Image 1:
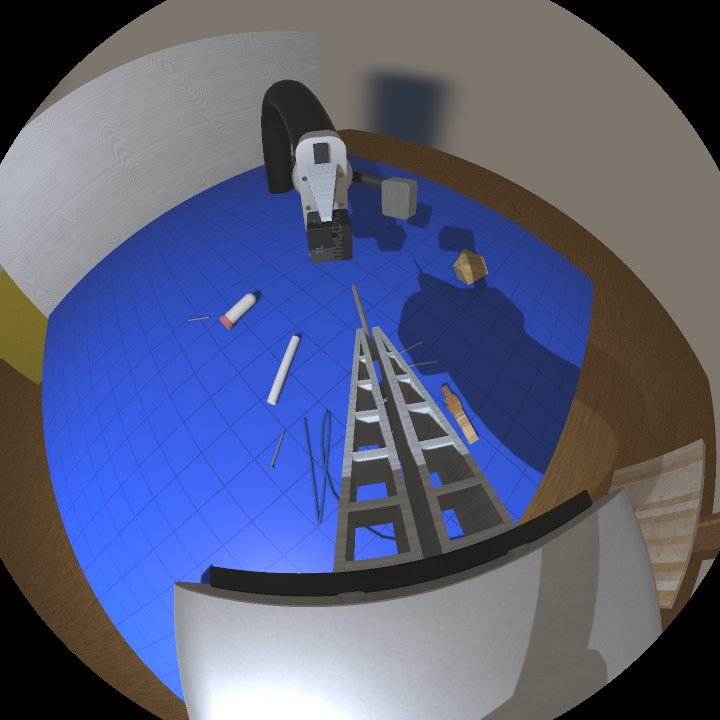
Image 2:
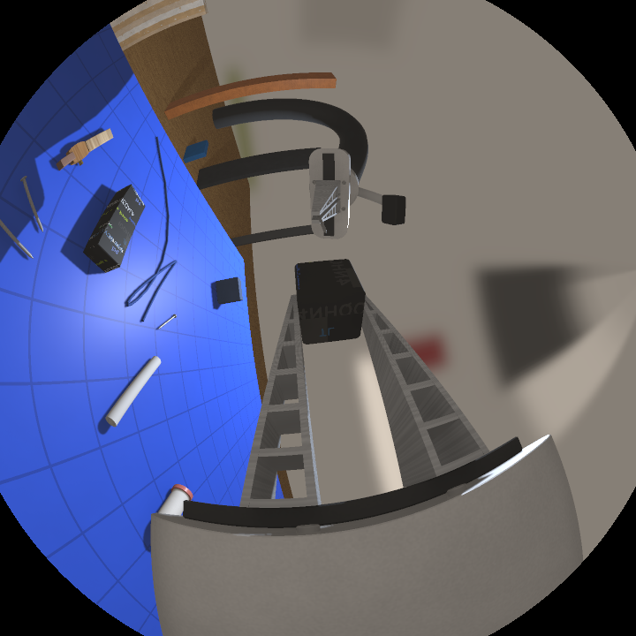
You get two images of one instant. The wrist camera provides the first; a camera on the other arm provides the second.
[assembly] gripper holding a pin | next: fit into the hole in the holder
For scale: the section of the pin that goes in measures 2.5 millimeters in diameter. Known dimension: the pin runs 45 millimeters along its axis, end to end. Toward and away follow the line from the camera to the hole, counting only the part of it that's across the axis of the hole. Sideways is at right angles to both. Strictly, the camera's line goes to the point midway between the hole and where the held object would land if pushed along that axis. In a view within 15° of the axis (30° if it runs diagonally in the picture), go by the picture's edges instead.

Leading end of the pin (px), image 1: (353, 283)
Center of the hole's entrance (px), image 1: (335, 235)
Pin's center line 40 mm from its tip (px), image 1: (371, 347)
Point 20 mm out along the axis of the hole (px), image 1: (337, 251)
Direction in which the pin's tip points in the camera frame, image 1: [-0.20, -0.85, 0.49]
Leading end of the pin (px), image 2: (325, 233)
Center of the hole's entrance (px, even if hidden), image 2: (337, 277)
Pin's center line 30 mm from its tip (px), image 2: (319, 218)
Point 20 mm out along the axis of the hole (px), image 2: (331, 260)
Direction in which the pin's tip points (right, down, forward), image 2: [0.13, 0.72, -0.68]
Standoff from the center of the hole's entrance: 53.0 mm
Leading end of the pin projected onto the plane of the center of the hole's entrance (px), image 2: (341, 268)
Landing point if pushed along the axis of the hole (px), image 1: (343, 232)
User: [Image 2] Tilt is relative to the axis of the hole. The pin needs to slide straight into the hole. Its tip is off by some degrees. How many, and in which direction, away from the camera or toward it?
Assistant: 4 degrees, away from the camera.
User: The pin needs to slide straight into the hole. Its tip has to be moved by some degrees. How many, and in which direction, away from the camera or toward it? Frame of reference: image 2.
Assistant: 4 degrees, toward the camera.
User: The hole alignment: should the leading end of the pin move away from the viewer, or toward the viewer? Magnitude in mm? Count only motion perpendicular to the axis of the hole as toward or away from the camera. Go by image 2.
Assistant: Away, 4.5 mm
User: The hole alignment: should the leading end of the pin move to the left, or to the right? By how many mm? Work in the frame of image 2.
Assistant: Left, 3.5 mm
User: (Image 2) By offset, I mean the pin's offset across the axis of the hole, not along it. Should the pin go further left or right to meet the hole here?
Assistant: left
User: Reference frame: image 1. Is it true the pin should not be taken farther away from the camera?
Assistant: No
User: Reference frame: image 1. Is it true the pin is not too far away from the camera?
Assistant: Yes
